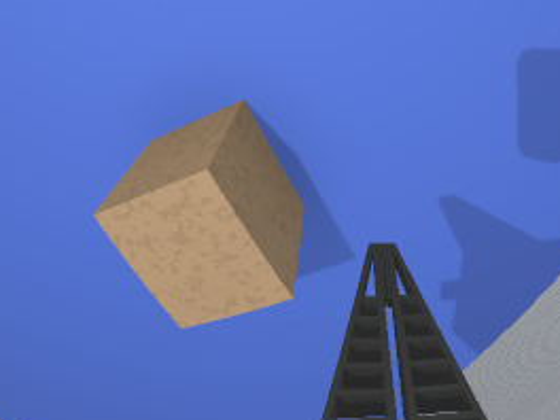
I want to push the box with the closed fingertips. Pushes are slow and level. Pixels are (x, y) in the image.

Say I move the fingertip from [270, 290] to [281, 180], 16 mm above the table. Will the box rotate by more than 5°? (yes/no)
yes
